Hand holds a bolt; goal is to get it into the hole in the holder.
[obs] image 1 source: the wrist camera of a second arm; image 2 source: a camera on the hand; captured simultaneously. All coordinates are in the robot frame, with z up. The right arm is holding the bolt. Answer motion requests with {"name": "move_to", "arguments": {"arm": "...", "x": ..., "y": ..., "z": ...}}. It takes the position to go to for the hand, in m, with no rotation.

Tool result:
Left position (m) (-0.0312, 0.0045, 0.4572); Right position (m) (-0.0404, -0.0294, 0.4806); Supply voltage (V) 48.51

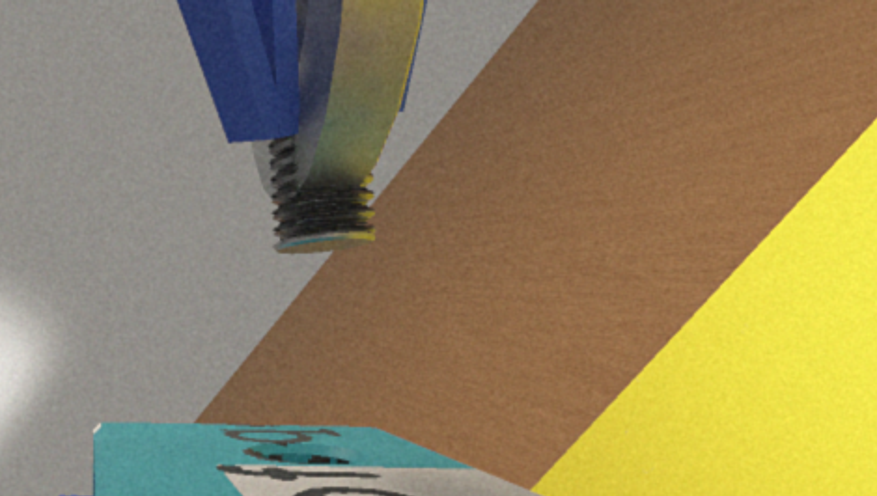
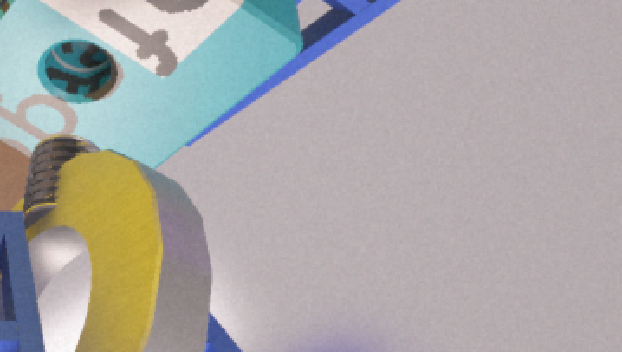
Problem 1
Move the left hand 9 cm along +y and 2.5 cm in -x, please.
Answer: {"name": "move_to", "arguments": {"arm": "left", "x": -0.0562, "y": 0.0945, "z": 0.4572}}
